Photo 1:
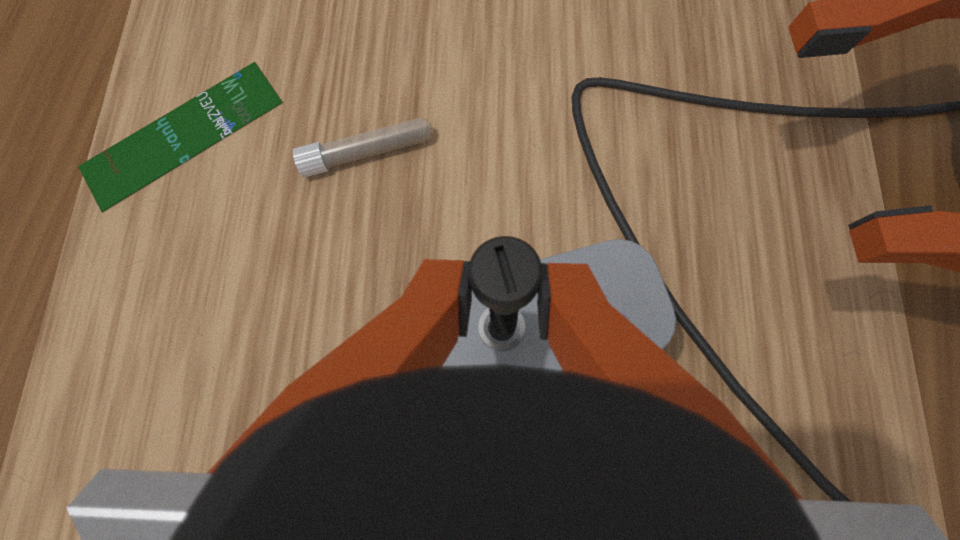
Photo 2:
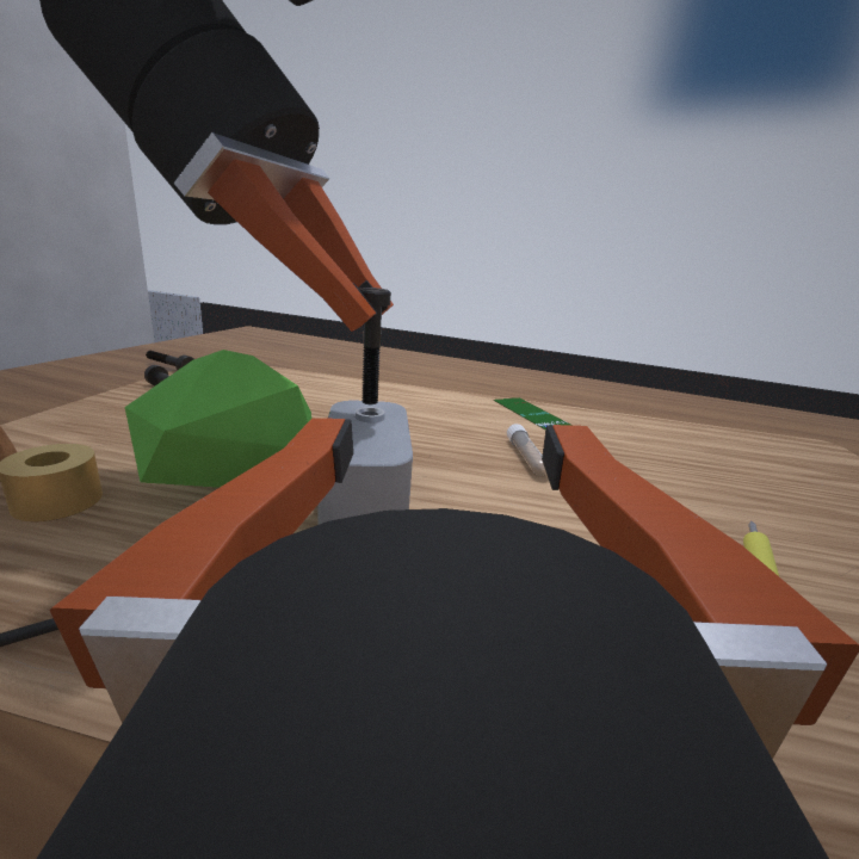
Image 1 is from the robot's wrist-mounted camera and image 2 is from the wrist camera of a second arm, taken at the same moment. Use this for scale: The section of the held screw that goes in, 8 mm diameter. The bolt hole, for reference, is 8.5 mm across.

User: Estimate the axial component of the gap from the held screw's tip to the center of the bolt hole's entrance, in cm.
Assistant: 0.50 cm

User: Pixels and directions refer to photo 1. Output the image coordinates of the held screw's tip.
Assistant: (503, 323)

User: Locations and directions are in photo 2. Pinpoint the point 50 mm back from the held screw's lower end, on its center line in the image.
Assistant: (373, 294)

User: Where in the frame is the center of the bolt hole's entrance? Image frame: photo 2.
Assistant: (370, 411)

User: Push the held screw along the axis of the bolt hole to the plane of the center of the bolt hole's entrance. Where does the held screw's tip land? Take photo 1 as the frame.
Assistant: (504, 326)

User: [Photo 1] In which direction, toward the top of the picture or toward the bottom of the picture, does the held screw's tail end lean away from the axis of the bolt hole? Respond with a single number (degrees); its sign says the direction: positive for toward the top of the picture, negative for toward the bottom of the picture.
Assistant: 1

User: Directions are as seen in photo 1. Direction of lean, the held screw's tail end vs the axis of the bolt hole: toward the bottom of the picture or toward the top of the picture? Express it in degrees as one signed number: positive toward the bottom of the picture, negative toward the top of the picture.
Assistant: -1

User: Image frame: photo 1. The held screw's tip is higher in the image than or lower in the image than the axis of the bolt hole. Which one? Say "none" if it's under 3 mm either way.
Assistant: none

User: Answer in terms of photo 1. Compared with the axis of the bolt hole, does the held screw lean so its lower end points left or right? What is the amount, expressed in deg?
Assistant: Left, 2°

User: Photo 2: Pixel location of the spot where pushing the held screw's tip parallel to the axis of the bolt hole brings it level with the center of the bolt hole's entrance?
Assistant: (369, 412)

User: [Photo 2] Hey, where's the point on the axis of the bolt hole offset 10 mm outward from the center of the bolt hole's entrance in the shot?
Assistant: (370, 391)

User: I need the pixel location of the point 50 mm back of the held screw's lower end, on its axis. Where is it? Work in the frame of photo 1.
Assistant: (505, 272)

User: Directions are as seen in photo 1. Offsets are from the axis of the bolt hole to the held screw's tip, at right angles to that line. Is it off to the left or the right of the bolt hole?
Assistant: right

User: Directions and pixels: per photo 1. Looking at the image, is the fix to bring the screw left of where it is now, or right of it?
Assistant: The fix is to bring it left.

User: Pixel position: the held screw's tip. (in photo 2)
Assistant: (369, 402)

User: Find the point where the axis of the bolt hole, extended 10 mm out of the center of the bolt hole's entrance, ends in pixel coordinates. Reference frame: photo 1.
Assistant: (500, 319)

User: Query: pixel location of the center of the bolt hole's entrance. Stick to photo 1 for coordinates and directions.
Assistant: (501, 326)
